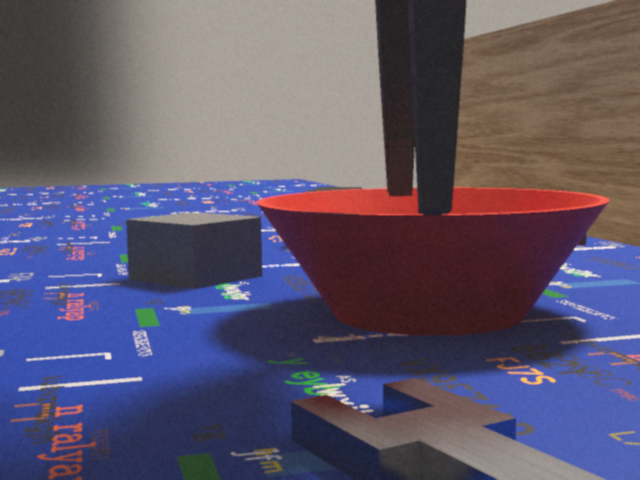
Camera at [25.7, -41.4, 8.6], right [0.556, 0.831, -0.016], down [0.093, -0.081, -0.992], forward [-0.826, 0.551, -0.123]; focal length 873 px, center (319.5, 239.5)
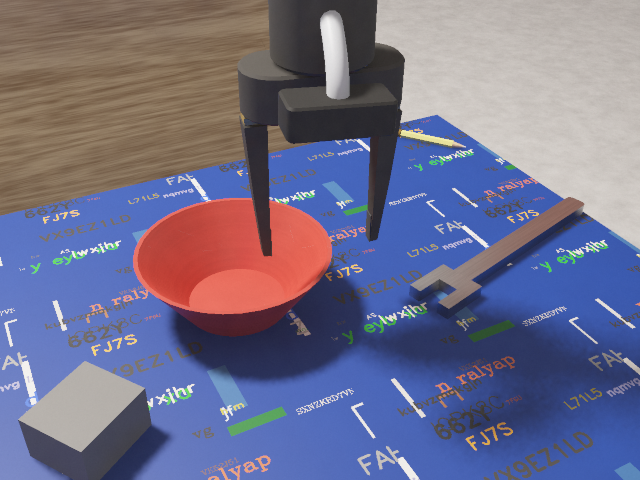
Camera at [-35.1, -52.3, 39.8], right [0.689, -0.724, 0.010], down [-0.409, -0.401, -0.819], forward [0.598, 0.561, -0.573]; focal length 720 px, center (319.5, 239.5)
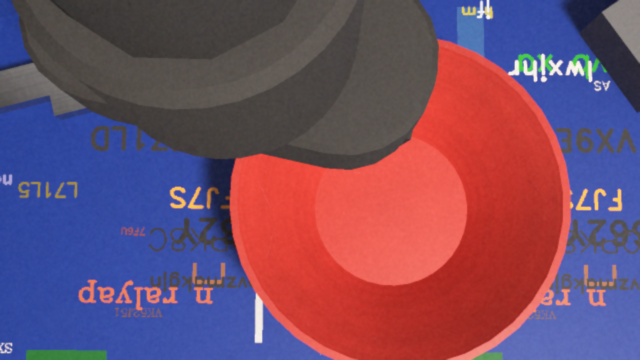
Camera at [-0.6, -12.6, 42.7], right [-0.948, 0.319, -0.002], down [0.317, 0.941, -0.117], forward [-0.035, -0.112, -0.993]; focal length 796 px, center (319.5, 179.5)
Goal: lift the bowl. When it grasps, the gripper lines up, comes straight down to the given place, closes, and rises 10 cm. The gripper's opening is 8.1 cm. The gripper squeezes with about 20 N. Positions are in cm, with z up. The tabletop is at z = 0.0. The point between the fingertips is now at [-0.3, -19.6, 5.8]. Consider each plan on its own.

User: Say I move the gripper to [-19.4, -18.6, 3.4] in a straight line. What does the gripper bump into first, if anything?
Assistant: The bowl

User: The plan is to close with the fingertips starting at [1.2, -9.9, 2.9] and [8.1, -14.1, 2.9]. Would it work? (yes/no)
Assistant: no
